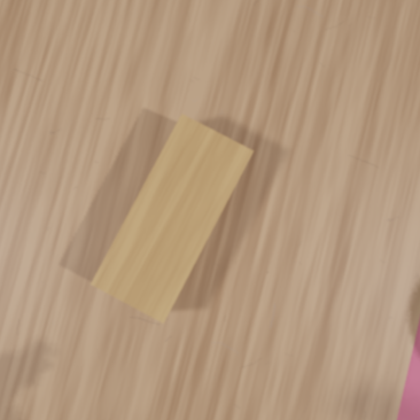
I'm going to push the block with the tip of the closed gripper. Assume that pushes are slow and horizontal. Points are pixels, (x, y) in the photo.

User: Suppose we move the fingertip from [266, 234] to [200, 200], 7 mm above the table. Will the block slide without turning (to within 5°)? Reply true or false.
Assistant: false
